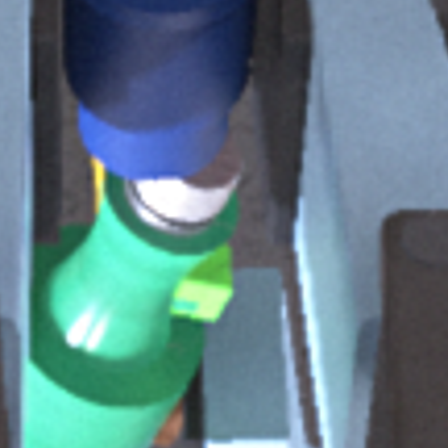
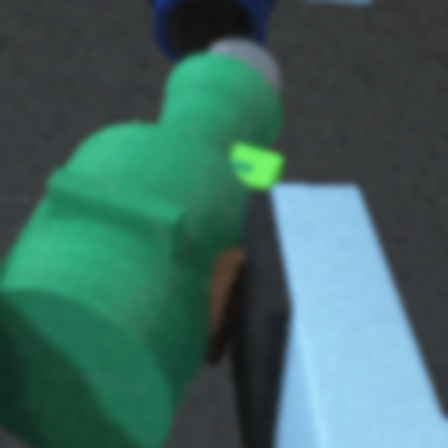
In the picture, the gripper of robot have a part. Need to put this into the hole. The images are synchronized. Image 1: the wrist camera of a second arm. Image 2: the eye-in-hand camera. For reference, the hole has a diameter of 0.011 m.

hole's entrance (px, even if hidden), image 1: [153, 119]
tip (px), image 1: [195, 149]
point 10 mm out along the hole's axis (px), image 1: [150, 183]
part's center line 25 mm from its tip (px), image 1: [112, 300]
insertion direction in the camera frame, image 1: [0.02, -0.73, -0.69]
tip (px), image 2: [242, 74]
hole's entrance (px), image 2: [209, 29]
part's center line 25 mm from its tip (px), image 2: [168, 198]
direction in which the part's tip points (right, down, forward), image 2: [0.42, -0.52, 0.74]
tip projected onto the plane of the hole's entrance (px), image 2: [243, 41]
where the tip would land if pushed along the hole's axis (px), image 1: [199, 108]
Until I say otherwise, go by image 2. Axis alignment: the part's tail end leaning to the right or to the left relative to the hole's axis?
left
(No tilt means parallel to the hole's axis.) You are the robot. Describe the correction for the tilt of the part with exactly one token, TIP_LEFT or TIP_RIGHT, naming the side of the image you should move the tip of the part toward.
TIP_LEFT
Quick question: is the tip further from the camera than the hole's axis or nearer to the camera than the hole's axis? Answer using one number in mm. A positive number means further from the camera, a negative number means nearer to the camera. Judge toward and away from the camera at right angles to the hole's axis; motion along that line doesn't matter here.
1.6
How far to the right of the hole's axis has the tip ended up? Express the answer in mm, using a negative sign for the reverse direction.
4.1
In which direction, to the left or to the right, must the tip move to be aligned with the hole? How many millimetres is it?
4.1 mm left
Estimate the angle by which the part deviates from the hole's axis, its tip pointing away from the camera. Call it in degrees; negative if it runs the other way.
5
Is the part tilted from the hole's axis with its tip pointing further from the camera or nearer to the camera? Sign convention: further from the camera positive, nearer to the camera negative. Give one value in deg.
5
